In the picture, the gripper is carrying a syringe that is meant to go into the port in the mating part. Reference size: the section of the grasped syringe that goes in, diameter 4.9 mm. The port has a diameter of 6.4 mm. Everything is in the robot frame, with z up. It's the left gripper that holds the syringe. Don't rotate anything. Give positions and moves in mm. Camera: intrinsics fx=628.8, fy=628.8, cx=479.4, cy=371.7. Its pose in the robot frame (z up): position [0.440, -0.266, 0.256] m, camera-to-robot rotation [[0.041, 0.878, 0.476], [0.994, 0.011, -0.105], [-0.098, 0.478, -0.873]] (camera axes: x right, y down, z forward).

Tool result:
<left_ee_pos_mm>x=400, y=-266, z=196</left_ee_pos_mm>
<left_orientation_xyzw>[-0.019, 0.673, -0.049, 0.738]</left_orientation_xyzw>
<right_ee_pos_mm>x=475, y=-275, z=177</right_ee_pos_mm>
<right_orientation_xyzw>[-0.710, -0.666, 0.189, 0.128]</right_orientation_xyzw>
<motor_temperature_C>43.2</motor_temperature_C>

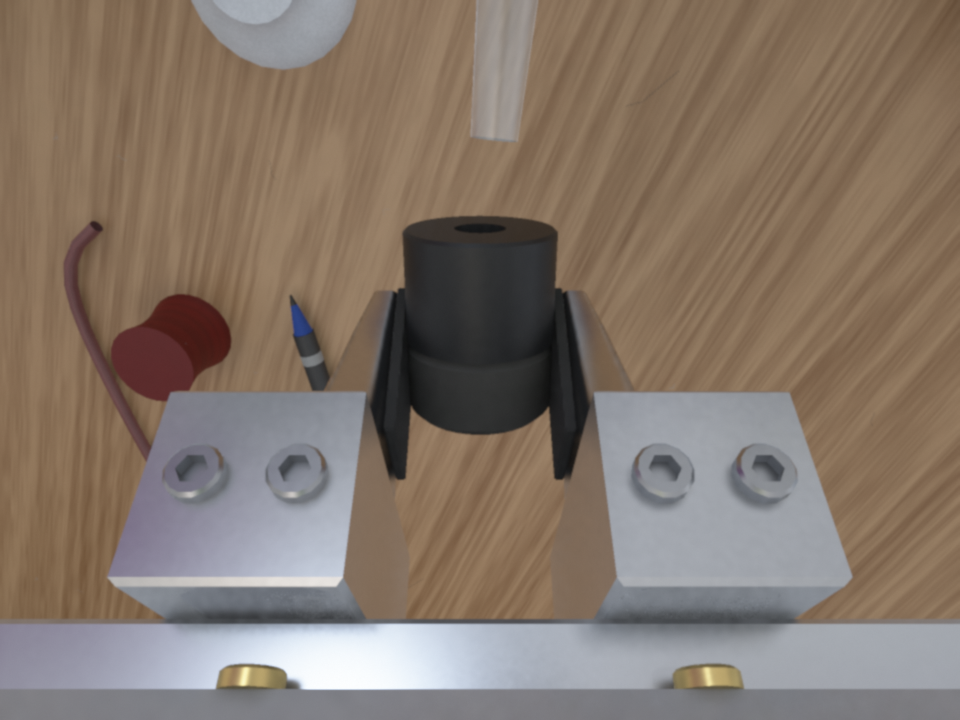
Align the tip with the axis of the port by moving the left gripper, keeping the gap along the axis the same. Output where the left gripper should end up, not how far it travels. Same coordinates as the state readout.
x=402, y=-269, z=175
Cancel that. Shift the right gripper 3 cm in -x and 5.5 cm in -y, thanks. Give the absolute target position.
x=445, y=-330, z=177
